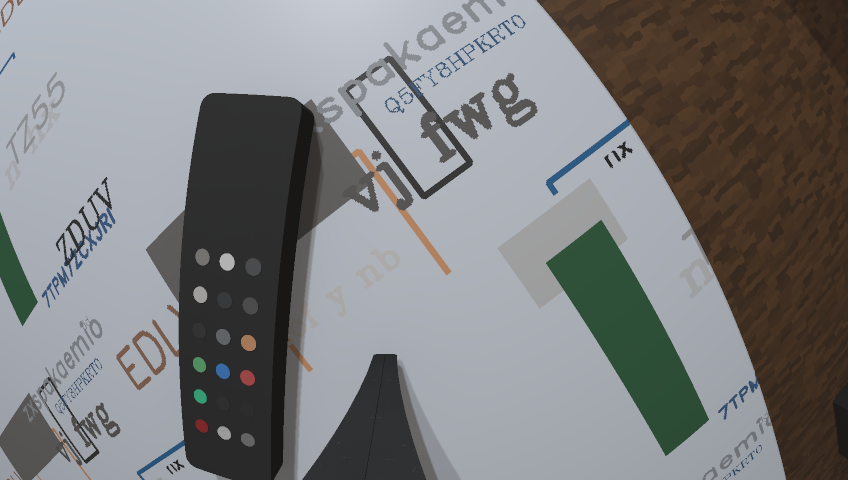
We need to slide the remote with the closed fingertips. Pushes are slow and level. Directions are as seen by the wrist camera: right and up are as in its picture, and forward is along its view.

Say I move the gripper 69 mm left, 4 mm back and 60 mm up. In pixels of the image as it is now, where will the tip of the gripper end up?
[228, 217]

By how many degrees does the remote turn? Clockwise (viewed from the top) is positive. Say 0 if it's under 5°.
-22

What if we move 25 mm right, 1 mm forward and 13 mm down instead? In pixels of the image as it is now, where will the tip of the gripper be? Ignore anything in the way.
[444, 386]

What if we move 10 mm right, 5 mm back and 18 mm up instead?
[410, 320]

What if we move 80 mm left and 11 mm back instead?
[204, 355]

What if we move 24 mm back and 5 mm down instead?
[380, 389]

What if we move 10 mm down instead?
[386, 381]
